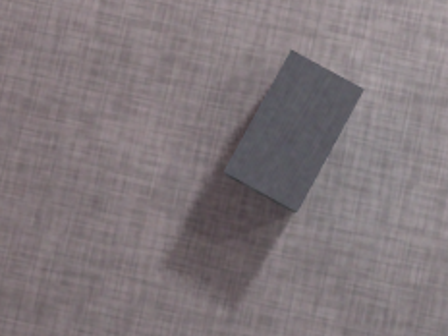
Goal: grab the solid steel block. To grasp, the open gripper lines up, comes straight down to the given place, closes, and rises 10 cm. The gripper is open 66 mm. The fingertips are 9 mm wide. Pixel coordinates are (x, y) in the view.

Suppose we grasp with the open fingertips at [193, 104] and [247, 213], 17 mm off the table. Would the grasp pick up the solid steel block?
No.
